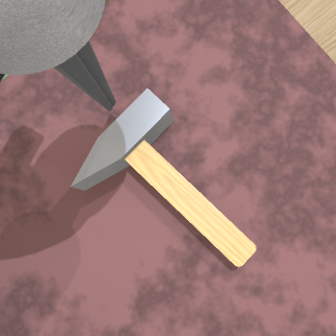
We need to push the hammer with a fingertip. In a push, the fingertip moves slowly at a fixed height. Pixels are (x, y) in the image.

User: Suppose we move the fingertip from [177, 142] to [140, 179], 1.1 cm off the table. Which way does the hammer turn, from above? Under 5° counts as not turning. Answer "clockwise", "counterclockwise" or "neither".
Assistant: clockwise
